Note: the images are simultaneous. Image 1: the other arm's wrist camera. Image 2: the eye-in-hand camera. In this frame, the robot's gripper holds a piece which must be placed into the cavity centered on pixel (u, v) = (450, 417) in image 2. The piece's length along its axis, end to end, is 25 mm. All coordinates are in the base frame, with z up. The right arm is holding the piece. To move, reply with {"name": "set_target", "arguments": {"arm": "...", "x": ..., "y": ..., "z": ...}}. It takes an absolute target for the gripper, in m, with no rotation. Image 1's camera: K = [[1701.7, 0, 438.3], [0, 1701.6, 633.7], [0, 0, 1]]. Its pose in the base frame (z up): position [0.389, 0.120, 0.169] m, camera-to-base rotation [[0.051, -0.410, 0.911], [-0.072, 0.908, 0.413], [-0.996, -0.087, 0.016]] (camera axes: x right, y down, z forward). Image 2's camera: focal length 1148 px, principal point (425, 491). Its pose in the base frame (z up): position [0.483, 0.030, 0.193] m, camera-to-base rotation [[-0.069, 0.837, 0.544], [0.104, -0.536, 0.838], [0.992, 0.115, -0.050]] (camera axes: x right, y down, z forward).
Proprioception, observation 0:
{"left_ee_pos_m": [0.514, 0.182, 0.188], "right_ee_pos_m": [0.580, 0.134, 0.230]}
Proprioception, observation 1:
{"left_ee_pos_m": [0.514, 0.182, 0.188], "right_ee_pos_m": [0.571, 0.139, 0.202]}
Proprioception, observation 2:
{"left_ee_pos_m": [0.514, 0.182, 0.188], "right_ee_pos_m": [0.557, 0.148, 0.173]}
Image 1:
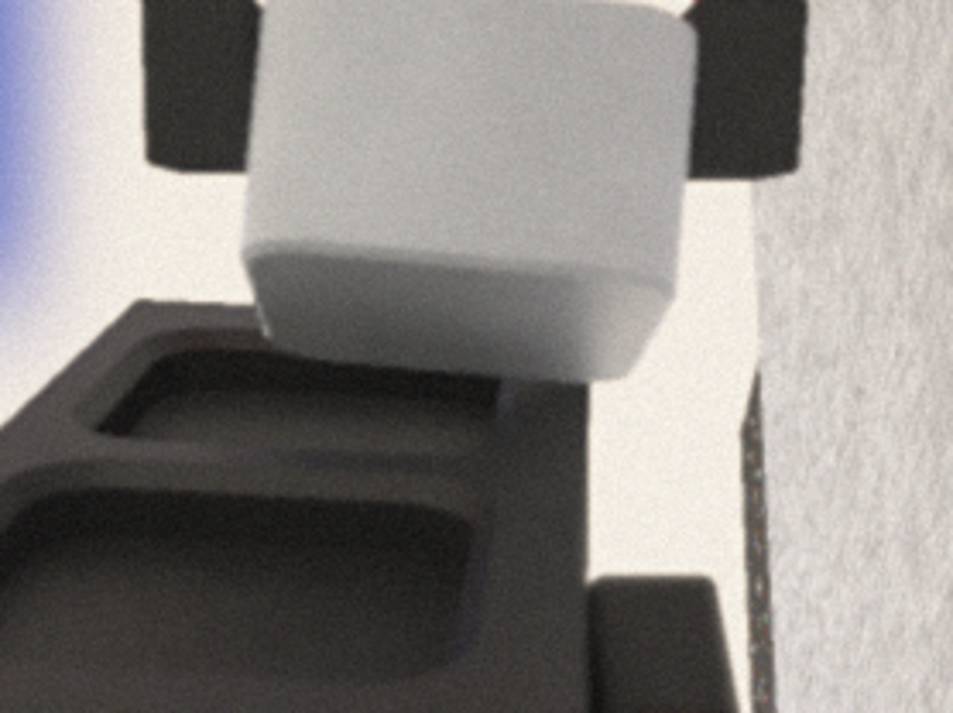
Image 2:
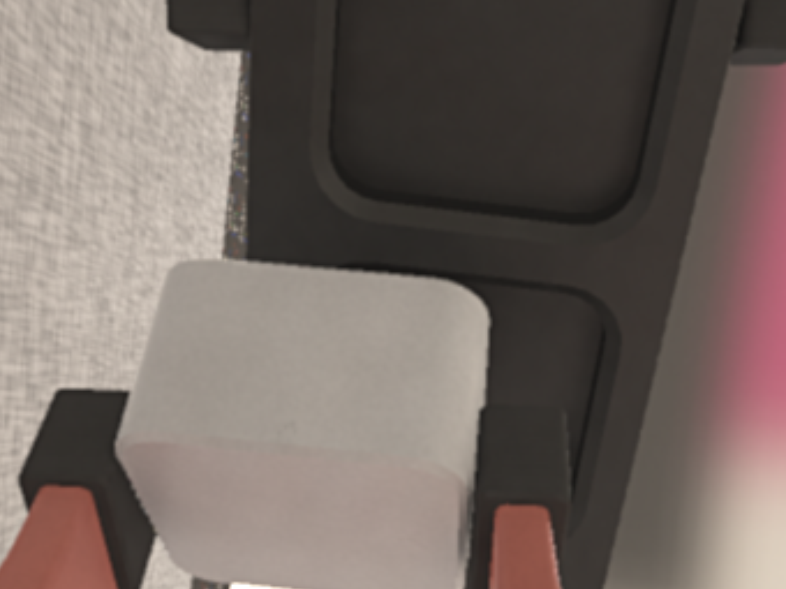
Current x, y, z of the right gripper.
[0.557, 0.148, 0.173]
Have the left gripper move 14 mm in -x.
{"name": "set_target", "arguments": {"arm": "left", "x": 0.500, "y": 0.182, "z": 0.188}}
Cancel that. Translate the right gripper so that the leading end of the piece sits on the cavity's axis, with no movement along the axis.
{"name": "set_target", "arguments": {"arm": "right", "x": 0.569, "y": 0.149, "z": 0.188}}
